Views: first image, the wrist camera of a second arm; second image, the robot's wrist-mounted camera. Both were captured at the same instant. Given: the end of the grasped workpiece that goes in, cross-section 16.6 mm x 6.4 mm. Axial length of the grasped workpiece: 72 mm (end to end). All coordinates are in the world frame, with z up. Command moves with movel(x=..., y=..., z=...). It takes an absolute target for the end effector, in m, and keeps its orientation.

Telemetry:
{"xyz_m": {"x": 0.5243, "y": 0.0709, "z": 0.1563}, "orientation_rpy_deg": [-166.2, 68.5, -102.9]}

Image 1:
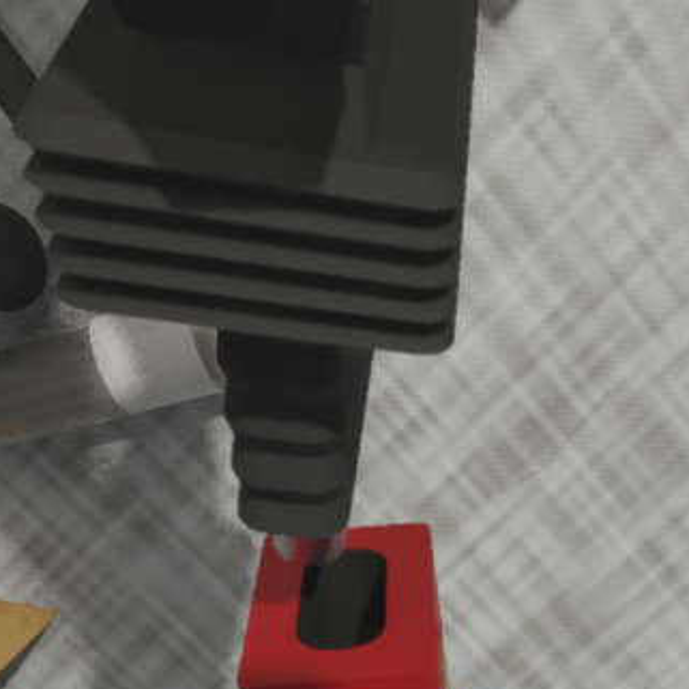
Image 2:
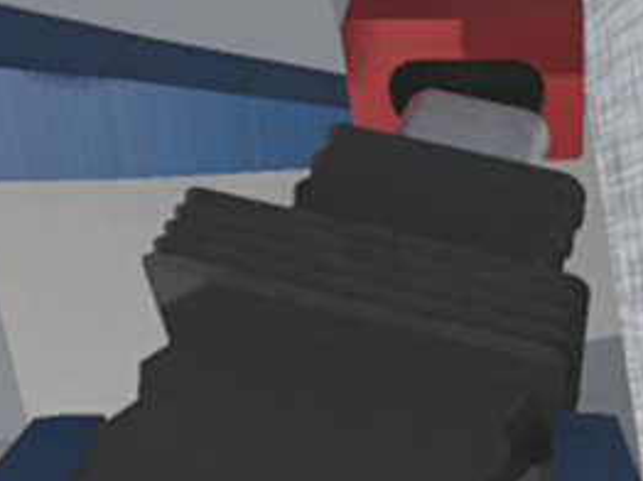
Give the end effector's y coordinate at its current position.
0.0709 m
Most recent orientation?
[-166.2, 68.5, -102.9]
